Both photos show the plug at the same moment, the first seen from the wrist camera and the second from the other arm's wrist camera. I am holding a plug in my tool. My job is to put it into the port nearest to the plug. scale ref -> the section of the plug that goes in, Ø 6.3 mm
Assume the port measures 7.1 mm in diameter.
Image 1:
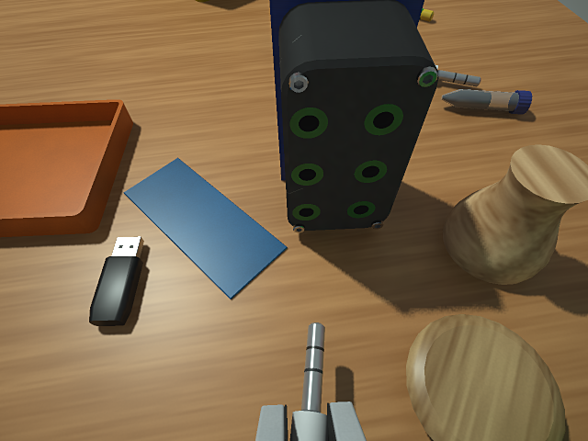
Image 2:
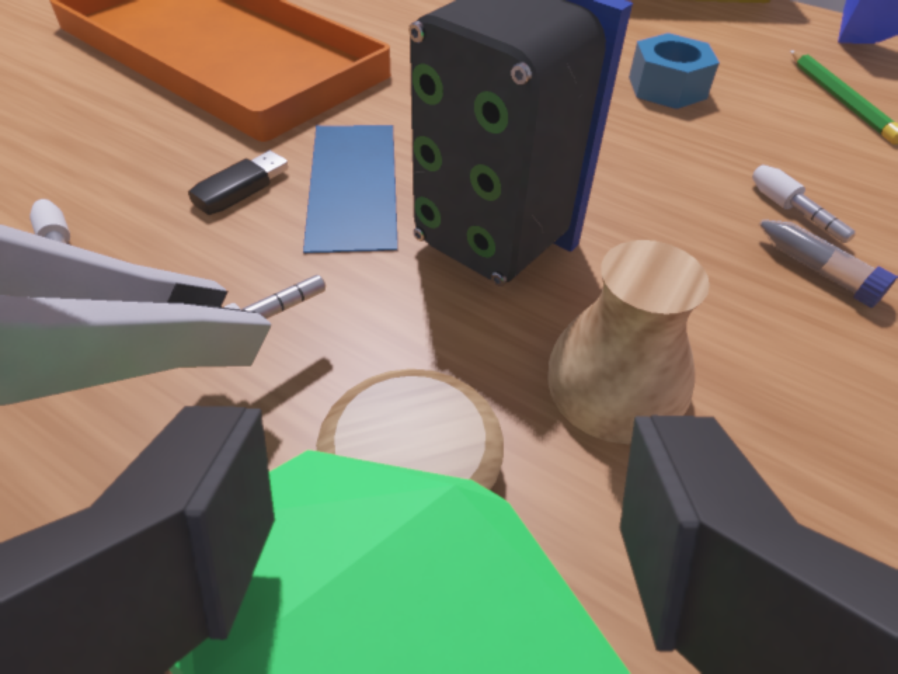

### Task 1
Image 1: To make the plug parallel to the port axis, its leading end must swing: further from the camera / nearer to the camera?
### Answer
Nearer

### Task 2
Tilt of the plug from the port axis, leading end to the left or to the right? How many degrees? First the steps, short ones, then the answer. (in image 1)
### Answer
Leading end at [316, 324]
30 mm back along its center line: [310, 415]
If it were straight, that would be at [324, 416]
The difference has a component of 13.7 px to the left
At about 3.12 px/mm, that's 13.7 / 3.12 = 4.4 mm
Its back end leans asin(4.4 / 30) = 8° that way, so its leading end points to the right
Final answer: Right, 8°

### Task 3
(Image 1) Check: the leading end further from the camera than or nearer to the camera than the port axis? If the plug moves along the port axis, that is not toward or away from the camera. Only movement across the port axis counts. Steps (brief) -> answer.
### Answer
Image 1: leading end at [316, 324], port at [306, 212]
Image 2: leading end at [322, 282], port at [427, 212]
Let g be the gap along the axis, d the offset away from image 1's camera, and s the offset to the right in image 1
s ≈ 0.4 mm
In image 1 it looks 42.0 mm out along the axis: 0.81 g + 0.59 d = 42.0
In image 2 it looks -1.6 mm across the axis (down is positive): 0.69 d + 0.72 s = -1.6
Solving: g = 53.8 mm, d = -2.7 mm
Final answer: Nearer
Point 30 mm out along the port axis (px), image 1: [311, 270]
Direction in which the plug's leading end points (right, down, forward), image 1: [0.11, -0.78, 0.61]
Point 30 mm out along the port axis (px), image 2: [372, 252]
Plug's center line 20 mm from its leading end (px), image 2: [269, 306]
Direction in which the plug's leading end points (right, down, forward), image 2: [0.74, -0.43, 0.51]
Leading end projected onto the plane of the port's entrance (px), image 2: [428, 206]
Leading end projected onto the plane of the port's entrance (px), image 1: [306, 208]

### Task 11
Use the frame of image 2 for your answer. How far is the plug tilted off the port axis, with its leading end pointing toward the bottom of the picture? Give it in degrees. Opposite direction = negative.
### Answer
9

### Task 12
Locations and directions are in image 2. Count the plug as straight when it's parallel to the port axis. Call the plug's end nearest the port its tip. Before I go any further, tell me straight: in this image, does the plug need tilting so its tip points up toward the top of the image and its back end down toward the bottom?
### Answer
Yes
